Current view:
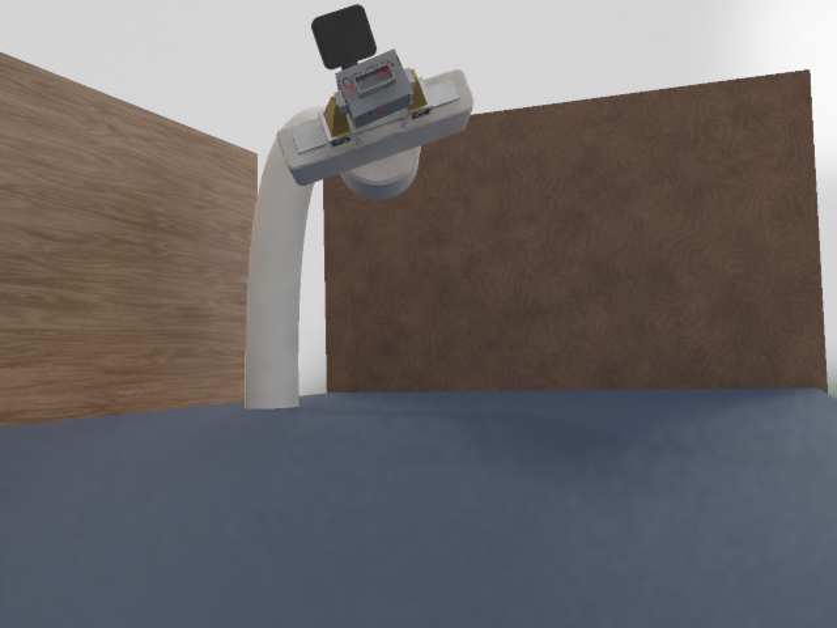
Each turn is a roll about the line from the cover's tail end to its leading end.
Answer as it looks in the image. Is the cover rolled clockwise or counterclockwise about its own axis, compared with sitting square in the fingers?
counterclockwise
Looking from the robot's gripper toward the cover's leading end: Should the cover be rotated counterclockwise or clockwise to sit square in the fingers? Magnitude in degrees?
counterclockwise, 4°
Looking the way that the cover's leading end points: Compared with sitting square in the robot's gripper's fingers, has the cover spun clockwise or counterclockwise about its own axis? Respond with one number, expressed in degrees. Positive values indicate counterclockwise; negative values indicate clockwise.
-4
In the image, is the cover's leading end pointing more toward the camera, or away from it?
toward
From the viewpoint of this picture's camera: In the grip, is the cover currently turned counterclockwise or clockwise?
counterclockwise
